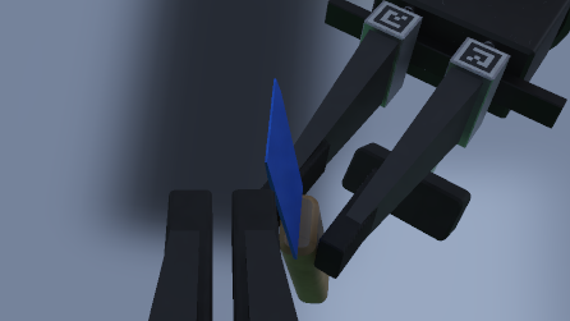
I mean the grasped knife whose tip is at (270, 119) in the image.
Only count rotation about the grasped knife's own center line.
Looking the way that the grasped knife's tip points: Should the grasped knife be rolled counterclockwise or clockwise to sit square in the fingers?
counterclockwise
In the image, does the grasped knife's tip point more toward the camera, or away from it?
toward
